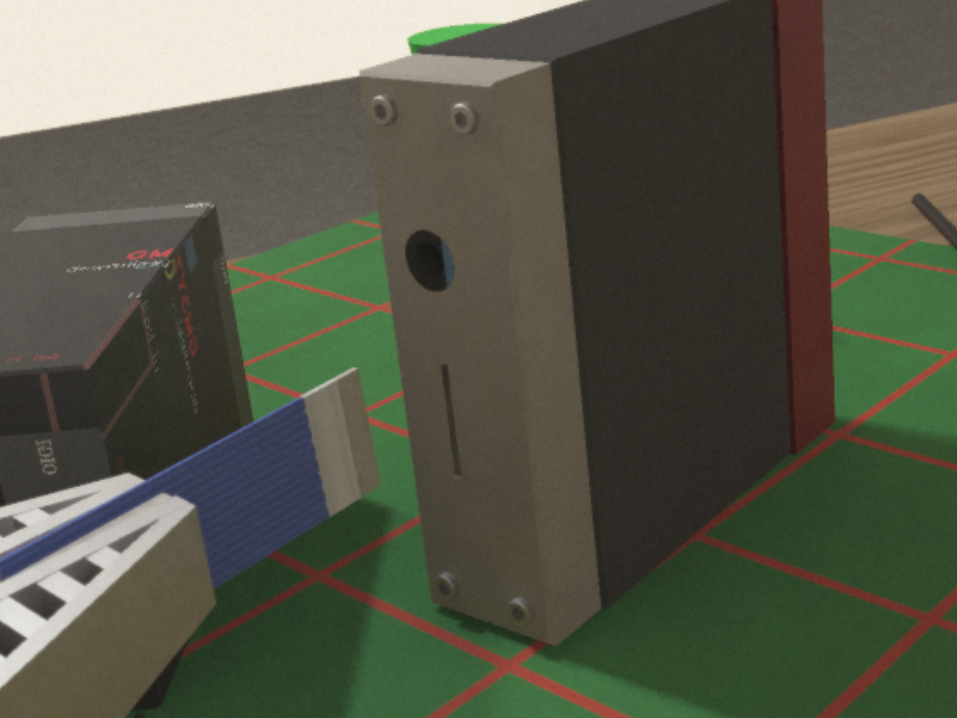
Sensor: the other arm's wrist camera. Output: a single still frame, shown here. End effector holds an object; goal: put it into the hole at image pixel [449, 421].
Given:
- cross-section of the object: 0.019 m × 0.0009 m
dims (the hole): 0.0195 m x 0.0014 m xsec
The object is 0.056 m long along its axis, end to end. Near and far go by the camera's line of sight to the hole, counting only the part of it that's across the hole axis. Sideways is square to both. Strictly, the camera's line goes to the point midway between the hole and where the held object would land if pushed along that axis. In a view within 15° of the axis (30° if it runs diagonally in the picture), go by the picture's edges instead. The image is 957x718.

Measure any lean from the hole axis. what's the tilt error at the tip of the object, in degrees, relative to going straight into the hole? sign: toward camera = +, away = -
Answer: +4.5°
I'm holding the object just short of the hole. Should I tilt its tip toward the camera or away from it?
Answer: Away from the camera.
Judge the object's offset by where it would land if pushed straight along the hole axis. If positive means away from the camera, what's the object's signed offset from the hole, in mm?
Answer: -8 mm
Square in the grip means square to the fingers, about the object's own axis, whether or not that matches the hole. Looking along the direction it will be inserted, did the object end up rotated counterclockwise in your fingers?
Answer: Yes
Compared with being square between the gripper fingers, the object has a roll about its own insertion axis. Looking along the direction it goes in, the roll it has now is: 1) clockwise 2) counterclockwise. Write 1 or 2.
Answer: 2
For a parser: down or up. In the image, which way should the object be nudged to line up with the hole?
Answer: down
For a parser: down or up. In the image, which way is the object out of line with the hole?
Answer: up
